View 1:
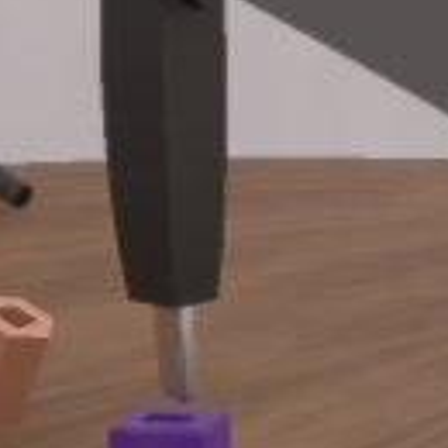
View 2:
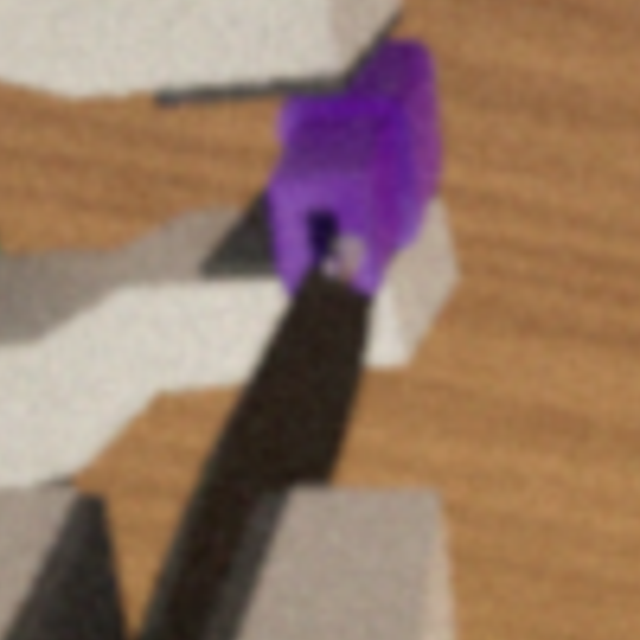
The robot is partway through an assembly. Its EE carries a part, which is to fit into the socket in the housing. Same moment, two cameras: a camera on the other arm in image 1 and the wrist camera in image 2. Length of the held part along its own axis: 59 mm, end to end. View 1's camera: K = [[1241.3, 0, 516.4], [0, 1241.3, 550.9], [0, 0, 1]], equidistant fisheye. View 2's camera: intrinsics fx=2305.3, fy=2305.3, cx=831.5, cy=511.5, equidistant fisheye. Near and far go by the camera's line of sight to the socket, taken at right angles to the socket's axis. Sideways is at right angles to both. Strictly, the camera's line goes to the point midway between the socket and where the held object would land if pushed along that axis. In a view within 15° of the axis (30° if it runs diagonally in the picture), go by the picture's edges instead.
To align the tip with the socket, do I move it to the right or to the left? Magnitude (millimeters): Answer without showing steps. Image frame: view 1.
left, 1 mm
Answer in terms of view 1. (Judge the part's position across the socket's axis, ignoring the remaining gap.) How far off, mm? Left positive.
-1 mm
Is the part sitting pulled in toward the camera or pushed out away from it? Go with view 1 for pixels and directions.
Pushed out away from the camera, 2 mm.
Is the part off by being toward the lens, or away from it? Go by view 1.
Away from the lens, 2 mm.
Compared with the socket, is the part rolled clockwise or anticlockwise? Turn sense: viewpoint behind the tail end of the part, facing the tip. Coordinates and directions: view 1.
clockwise
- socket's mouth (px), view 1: (168, 418)
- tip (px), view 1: (179, 398)
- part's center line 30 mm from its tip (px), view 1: (163, 103)
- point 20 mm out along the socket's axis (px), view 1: (155, 222)
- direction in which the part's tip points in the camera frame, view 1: [-0.02, 0.91, 0.41]
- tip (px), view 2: (345, 254)
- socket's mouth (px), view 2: (323, 239)
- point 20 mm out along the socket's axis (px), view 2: (271, 370)
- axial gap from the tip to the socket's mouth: 2 mm
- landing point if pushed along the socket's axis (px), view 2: (349, 245)
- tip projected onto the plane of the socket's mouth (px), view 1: (180, 412)
